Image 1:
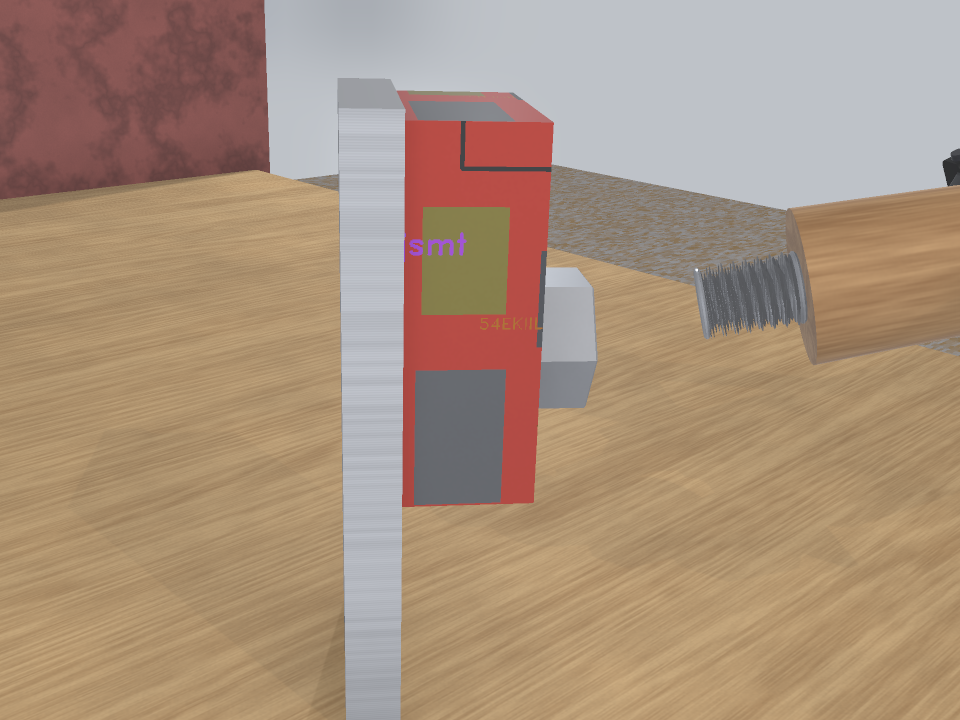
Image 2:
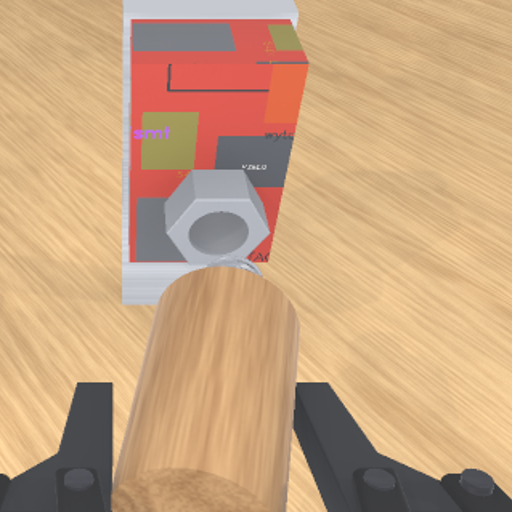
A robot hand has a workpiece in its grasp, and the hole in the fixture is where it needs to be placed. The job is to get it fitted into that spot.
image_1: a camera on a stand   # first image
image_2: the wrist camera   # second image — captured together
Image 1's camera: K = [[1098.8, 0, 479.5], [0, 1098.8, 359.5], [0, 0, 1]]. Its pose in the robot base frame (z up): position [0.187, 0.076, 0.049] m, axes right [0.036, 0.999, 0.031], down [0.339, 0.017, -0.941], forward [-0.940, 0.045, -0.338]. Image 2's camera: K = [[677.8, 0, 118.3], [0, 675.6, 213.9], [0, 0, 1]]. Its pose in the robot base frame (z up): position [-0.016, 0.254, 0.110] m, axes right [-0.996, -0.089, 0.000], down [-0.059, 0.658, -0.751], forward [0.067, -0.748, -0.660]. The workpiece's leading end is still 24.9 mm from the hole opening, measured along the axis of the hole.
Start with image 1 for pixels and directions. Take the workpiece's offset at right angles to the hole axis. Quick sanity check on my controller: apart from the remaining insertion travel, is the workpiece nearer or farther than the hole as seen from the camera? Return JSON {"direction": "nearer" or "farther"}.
{"direction": "nearer"}
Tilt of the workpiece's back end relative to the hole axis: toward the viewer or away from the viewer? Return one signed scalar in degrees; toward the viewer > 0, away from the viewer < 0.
+17
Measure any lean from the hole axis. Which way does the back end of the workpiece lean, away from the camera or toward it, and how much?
Toward the camera, 17 degrees.
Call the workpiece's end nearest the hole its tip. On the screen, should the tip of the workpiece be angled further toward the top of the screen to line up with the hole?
Yes
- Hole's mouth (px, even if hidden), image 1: (582, 336)
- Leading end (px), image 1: (698, 303)
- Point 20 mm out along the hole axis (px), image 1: (673, 335)
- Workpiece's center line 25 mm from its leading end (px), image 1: (819, 283)
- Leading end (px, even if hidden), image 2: (233, 280)
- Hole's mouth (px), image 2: (218, 234)
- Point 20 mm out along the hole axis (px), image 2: (226, 284)
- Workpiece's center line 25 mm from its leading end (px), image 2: (223, 338)
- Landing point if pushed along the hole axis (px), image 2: (222, 216)
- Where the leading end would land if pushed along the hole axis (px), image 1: (583, 304)
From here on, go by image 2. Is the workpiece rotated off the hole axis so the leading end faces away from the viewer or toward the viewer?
Away
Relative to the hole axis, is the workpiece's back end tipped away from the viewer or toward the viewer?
Toward
